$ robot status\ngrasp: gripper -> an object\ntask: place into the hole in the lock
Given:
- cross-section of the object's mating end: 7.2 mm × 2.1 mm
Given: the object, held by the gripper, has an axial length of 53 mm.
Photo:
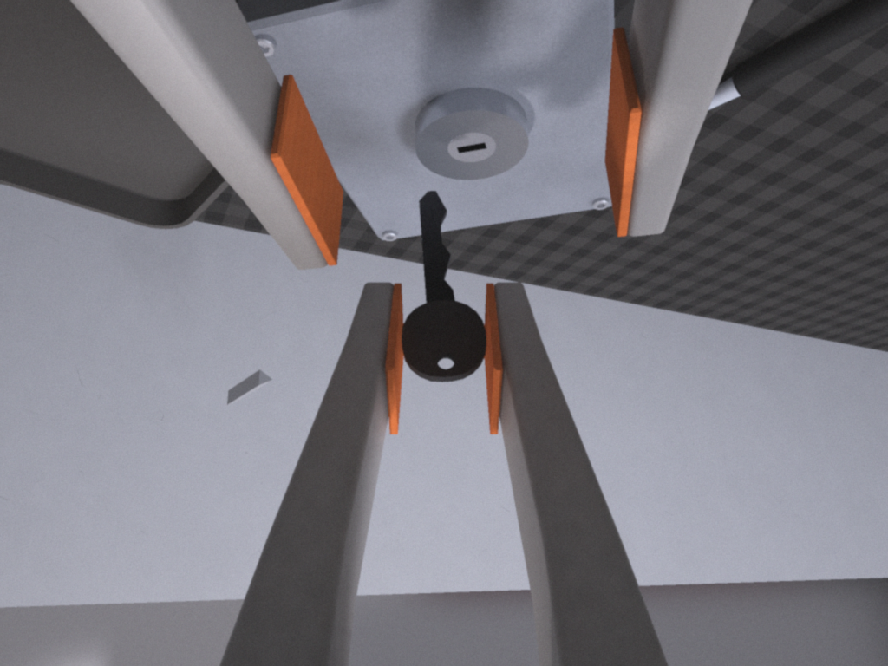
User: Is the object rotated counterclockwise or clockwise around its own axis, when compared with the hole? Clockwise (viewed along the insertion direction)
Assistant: Clockwise
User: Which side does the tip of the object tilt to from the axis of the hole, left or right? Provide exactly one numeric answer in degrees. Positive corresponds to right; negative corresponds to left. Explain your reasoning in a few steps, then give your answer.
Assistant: Tip at (431, 193)
50 mm back along its center line: (446, 366)
If it were straight, that would be at (437, 373)
The difference has a component of 9.8 px right
At about 4.24 px/mm, that's 9.8 / 4.24 = 2.3 mm
Its tail end leans asin(2.3 / 50) = 3° that way, so its tip points left
Answer: -3
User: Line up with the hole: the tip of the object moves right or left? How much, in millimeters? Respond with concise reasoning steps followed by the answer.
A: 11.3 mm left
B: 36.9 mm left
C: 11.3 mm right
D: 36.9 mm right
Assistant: Tip at (431, 193), hole at (471, 147)
Gap along the axis ≈ 14.6 mm
Pushed straight in, it lands at (430, 147)
Its miss has a component of 41.2 px left
Scale that way ≈ 3.66 px/mm
Offset = 41.2 / 3.66 = 11.3 mm
Answer: C
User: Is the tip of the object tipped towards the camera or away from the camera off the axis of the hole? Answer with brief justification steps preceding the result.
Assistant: Tip at (431, 193)
50 mm back along its center line: (446, 366)
If it were straight, that would be at (437, 373)
The difference has a component of 5.5 px towards the camera
At about 1.3 px/mm, that's 5.5 / 1.3 = 4.2 mm
Its tail end leans asin(4.2 / 50) = 5° that way, so its tip points away from the camera
Answer: Away
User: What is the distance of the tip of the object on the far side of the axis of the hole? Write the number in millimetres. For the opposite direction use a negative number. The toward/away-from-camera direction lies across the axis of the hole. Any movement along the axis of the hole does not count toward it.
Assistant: -1.1
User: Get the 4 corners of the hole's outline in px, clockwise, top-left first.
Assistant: (456, 147), (485, 142), (487, 148), (458, 153)
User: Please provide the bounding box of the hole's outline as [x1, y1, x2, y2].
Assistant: [456, 142, 487, 153]
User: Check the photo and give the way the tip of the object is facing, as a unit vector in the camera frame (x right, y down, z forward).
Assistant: [-0.07, -0.90, 0.44]
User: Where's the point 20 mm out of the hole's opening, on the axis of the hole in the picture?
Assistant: (475, 211)
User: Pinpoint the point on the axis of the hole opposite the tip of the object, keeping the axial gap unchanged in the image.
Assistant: (474, 193)
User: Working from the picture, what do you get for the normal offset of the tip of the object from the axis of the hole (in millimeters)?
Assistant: 11.3
